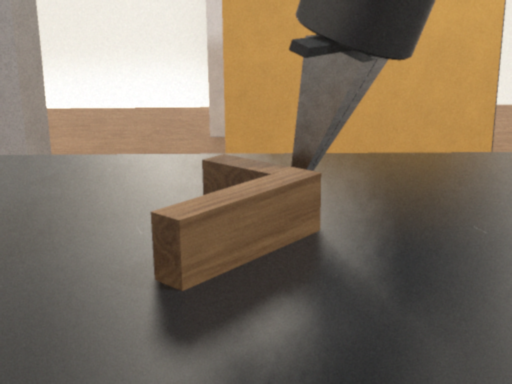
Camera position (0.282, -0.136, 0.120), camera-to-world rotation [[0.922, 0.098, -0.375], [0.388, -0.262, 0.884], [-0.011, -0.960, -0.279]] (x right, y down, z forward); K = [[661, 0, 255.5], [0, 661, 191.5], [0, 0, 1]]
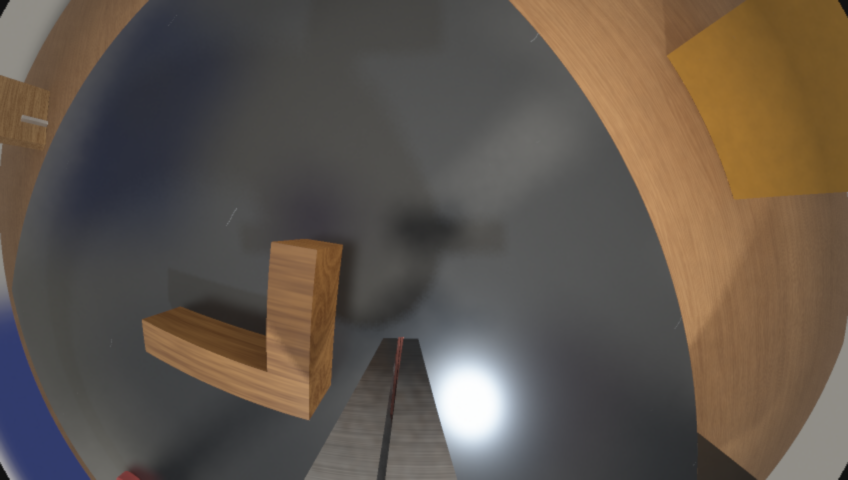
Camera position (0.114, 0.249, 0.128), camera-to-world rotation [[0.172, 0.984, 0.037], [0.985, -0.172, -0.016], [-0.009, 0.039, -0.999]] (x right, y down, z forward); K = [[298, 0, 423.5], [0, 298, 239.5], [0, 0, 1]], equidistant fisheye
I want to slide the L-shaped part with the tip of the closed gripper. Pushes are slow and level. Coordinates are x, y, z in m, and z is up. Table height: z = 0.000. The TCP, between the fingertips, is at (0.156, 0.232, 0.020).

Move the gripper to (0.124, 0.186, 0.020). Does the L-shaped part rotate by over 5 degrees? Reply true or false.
true

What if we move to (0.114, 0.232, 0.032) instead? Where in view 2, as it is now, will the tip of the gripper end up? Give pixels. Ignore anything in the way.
(374, 238)
